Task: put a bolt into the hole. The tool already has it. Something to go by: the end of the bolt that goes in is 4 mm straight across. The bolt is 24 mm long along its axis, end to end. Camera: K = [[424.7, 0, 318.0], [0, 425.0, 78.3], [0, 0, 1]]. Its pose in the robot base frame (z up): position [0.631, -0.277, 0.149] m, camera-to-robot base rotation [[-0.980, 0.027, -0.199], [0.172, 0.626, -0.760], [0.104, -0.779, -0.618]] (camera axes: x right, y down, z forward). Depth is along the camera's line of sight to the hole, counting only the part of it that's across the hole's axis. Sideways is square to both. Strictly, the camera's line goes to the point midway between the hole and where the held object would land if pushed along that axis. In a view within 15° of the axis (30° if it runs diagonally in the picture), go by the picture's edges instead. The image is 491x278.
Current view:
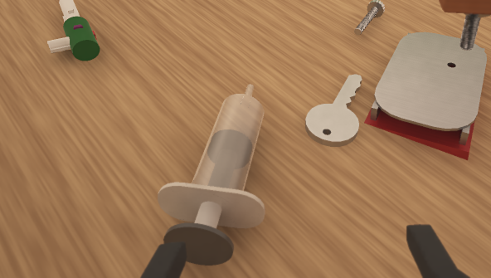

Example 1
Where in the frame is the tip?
[466, 46]

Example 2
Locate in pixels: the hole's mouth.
[451, 65]

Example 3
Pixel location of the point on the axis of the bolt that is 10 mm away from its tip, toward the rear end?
[473, 17]

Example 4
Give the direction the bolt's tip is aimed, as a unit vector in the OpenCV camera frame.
[0.04, 0.74, 0.67]

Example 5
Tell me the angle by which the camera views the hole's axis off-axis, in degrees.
58 deg

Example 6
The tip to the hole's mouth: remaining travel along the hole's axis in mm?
67 mm

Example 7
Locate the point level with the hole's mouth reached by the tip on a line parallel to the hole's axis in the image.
[428, 195]

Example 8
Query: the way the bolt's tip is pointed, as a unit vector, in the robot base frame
[-0.15, -0.04, -0.99]

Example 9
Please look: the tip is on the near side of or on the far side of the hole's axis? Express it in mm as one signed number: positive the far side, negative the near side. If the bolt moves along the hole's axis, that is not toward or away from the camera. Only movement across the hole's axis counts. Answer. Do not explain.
-94

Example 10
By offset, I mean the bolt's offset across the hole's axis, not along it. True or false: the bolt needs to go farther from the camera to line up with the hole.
True

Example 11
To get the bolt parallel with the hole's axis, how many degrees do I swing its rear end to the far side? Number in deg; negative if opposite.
6

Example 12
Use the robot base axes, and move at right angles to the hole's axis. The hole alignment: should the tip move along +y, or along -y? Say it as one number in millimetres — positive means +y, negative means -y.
-82

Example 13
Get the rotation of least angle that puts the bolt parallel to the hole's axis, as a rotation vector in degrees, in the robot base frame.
[5, -4, -1]

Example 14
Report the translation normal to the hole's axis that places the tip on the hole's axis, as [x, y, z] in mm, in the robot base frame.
[-46.5, -81.9, -0.5]

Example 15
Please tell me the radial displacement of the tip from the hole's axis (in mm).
94 mm
